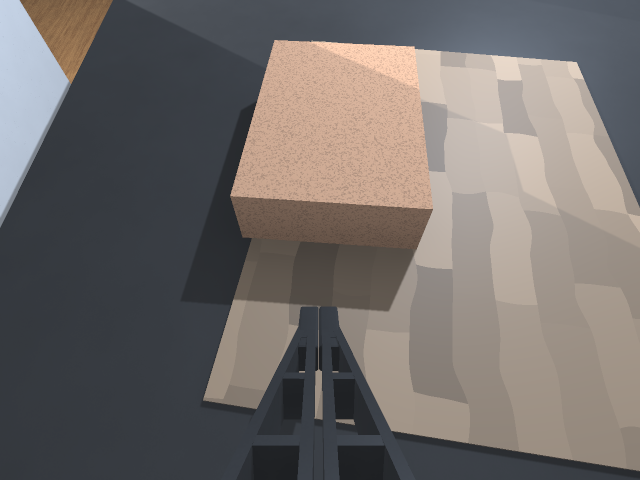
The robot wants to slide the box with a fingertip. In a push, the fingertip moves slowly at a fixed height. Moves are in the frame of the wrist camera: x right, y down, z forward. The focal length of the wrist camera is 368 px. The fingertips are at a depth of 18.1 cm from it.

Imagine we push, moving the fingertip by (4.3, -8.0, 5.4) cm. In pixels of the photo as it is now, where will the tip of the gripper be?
(387, 173)

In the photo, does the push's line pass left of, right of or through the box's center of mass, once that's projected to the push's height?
Right of it

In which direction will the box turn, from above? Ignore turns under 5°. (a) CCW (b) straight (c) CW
a
